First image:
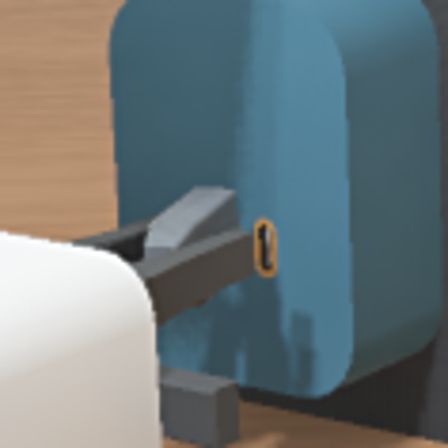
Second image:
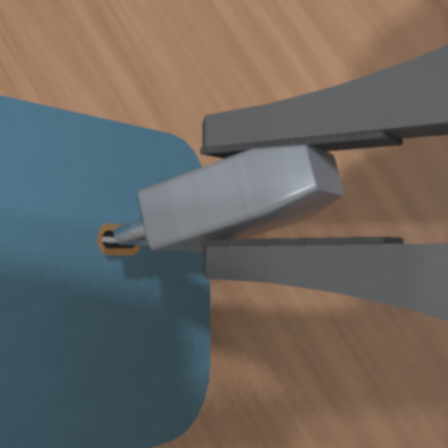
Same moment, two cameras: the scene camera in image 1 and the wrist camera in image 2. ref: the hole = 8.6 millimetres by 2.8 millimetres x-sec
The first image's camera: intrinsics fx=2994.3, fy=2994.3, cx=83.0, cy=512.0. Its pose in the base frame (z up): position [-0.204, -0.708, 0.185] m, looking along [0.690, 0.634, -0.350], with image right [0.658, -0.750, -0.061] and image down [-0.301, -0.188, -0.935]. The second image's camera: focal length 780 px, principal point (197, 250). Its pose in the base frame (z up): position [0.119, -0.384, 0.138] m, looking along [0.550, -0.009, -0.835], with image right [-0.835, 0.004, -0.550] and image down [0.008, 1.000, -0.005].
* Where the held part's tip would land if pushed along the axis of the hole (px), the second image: (86, 238)
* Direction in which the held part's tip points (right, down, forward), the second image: [-0.84, 0.26, 0.47]
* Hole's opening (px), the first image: (265, 248)
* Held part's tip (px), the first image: (235, 215)

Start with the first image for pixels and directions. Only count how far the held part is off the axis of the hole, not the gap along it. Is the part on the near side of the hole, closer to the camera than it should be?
Yes

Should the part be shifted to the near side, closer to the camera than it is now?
No
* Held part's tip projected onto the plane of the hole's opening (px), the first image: (264, 205)
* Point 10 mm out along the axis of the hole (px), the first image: (230, 261)

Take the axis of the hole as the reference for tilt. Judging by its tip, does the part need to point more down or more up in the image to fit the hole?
down

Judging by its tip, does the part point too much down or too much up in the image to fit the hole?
up
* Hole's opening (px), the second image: (119, 239)

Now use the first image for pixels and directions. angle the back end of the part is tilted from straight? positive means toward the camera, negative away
+12°

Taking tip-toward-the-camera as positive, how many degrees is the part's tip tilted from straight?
-12 degrees
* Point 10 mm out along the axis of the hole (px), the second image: (171, 238)
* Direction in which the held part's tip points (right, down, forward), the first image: [0.44, -0.41, 0.80]

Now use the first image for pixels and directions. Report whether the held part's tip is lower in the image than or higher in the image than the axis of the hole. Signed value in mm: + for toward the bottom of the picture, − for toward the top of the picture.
-7.2

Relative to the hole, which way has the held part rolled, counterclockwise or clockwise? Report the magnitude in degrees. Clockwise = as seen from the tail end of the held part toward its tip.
0°
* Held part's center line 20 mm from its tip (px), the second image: (251, 196)
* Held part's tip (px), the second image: (129, 237)

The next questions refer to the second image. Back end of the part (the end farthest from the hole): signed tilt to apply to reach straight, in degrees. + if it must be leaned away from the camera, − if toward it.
-5°

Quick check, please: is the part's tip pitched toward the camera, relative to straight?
Yes
